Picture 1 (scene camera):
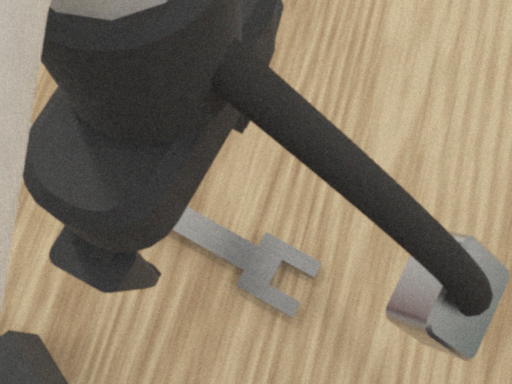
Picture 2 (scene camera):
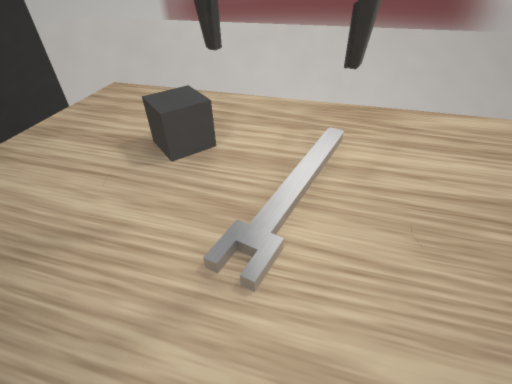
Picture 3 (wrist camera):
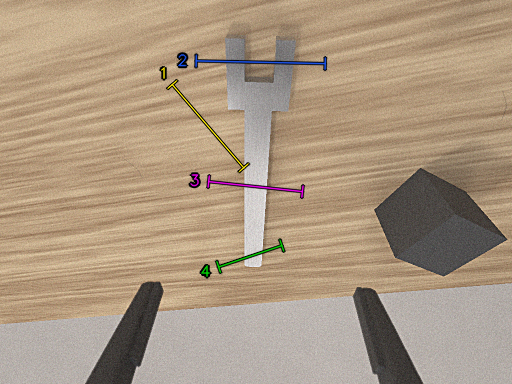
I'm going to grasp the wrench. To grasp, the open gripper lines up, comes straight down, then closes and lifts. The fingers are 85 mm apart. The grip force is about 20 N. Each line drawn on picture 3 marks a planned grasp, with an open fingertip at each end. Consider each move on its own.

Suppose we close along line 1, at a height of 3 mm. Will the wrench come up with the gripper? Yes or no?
No

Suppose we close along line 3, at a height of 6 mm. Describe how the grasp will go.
It's held firmly, and lifts cleanly.

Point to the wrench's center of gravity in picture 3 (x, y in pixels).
[256, 174]
